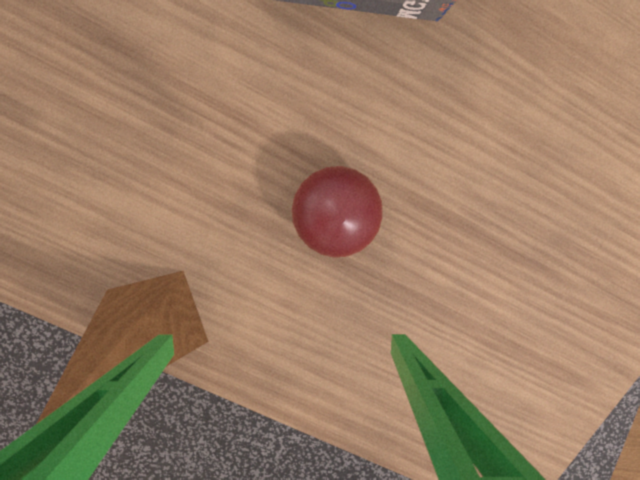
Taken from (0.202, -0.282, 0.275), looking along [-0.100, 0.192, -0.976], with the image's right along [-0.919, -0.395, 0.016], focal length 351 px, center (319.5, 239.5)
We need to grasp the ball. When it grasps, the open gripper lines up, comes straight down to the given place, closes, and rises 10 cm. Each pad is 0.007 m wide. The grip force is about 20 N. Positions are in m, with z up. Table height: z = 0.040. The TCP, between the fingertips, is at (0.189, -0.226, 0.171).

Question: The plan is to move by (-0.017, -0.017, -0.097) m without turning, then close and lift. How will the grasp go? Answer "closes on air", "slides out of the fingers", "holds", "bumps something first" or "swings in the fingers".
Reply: slides out of the fingers

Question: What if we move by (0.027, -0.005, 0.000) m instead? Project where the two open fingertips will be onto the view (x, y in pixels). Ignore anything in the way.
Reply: (93, 300) and (319, 300)

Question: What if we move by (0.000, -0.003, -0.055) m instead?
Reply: (221, 280) and (369, 279)

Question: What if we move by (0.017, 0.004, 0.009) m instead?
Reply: (102, 350) and (341, 349)

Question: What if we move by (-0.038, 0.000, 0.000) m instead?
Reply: (283, 384) and (492, 382)
